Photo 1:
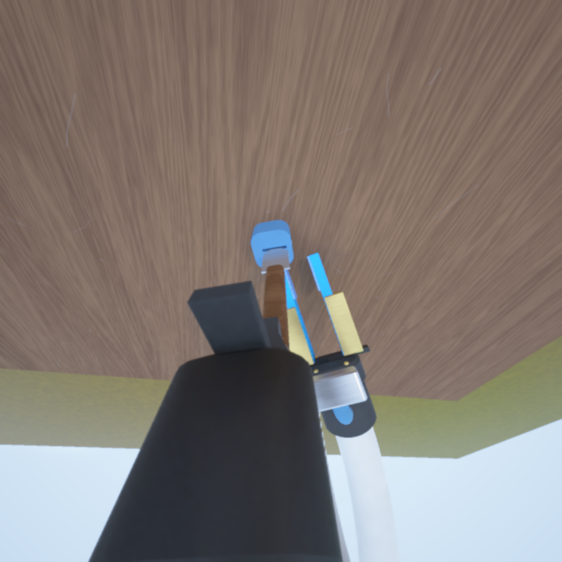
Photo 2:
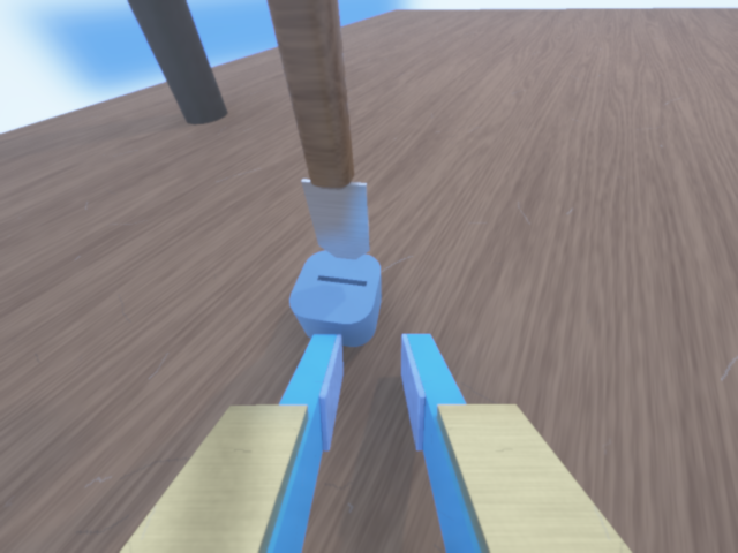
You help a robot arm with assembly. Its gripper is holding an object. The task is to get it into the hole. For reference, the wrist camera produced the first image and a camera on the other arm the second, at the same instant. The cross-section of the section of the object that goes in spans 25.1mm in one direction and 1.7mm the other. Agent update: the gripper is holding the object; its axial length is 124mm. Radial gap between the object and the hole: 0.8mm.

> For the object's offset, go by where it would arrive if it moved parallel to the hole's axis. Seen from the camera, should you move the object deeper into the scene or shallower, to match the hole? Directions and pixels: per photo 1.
Deeper
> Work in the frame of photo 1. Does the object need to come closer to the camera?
No.
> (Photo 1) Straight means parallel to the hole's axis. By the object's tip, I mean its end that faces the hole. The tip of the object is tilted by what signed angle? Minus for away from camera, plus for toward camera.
-2°
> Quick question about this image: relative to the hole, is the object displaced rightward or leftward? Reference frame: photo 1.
It's displaced rightward.
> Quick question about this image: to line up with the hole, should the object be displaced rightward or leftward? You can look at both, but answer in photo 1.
It should be displaced leftward.
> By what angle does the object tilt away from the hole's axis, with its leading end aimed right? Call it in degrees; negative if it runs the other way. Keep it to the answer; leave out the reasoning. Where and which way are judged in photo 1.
0
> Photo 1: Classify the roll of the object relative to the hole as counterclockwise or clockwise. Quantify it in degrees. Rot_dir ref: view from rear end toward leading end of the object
0 degrees
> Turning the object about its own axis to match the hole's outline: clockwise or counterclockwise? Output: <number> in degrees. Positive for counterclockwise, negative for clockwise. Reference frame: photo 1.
0
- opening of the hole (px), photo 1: (274, 248)
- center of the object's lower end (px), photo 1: (275, 249)
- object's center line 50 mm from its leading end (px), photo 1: (275, 276)
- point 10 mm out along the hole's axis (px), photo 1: (274, 253)
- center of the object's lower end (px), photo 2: (346, 258)
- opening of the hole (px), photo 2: (341, 280)
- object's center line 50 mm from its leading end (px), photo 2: (329, 158)
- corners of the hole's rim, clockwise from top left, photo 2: (318, 275), (367, 281), (366, 286), (316, 280)
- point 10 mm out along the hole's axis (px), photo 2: (338, 268)
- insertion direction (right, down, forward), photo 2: [0.06, 0.62, 0.79]
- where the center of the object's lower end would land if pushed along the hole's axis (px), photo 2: (348, 273)
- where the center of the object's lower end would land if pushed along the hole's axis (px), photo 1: (275, 243)
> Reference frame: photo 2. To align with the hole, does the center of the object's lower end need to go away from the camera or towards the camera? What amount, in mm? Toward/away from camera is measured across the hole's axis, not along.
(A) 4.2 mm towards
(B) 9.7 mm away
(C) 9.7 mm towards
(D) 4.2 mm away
A
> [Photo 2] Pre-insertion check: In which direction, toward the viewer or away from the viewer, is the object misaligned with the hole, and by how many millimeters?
Away from the viewer, 4.2 mm
